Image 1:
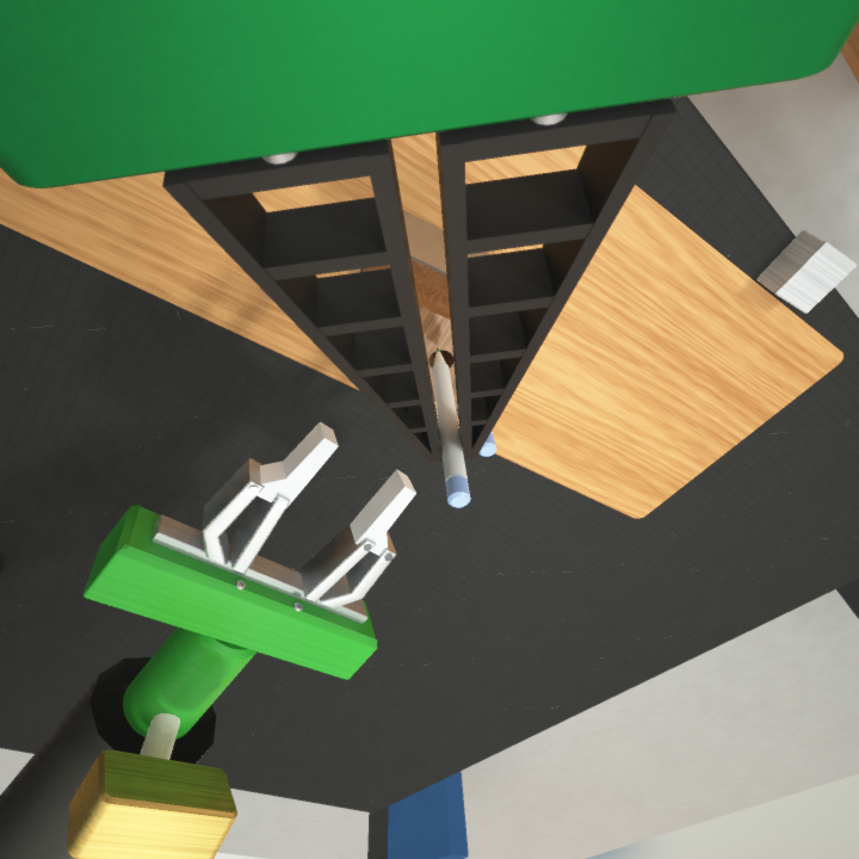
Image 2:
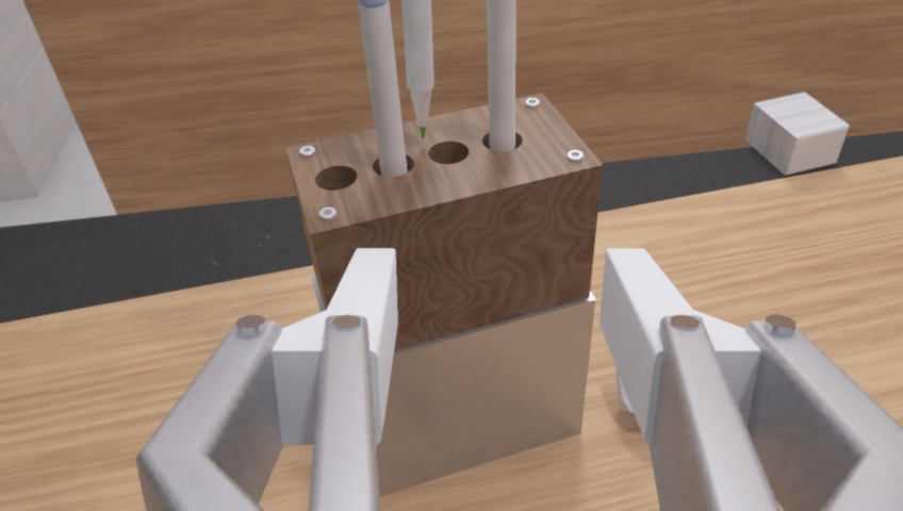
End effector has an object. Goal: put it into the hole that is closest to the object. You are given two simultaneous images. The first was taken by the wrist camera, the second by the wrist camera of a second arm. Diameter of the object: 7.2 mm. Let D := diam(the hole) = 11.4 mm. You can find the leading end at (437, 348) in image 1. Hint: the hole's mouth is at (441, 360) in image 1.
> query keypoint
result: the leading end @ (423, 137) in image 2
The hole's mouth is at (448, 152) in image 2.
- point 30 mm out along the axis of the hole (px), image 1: (446, 399)
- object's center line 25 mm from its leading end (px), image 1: (442, 381)
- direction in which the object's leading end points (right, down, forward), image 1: [-0.06, -0.66, 0.75]
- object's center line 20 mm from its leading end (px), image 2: (419, 73)
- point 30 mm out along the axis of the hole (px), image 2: (442, 52)
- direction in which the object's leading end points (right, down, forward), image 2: [0.02, 0.74, 0.68]
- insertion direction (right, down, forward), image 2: [0.05, 0.75, 0.66]
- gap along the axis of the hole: 2.4 mm
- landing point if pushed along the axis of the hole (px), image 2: (423, 145)
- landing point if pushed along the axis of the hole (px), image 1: (437, 345)
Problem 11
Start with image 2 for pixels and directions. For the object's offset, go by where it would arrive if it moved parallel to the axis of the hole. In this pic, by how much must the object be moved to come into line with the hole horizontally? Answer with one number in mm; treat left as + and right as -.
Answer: -6.7 mm
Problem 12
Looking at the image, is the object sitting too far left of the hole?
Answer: Yes
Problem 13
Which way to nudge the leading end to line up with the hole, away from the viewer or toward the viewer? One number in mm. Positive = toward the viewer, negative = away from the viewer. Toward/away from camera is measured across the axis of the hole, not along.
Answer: 4.6
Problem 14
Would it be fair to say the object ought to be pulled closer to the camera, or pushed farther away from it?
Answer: pulled
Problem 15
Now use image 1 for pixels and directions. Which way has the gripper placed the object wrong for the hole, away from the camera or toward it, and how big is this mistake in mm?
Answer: Toward the camera, 8.1 mm.
